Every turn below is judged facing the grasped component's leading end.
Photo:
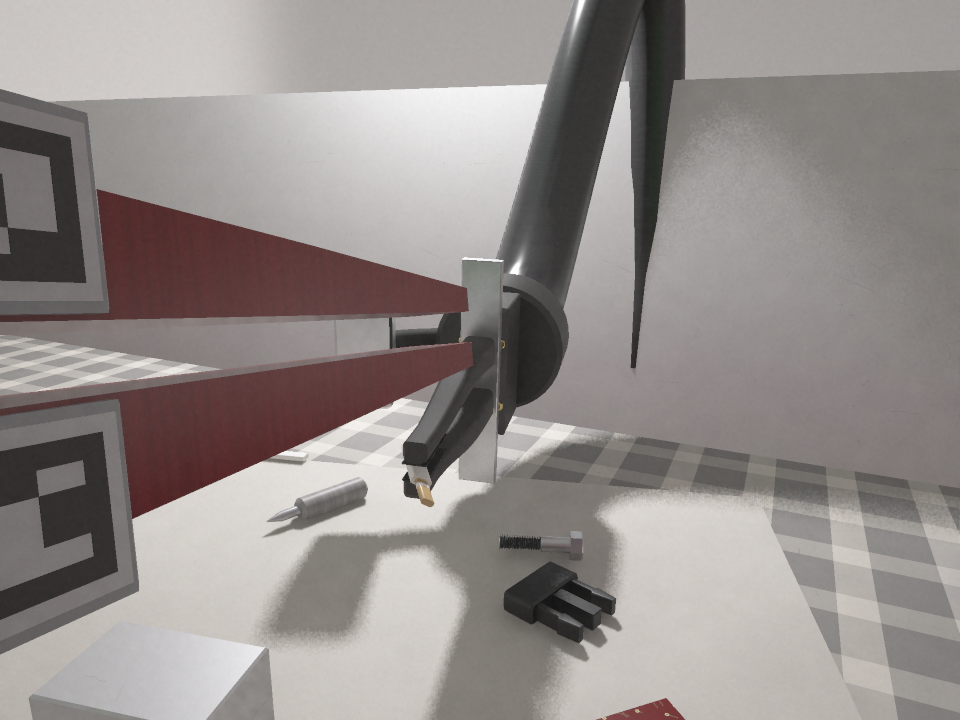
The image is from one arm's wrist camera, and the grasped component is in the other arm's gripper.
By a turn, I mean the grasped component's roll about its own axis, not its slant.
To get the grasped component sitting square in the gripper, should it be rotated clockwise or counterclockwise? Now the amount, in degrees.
counterclockwise, 30°
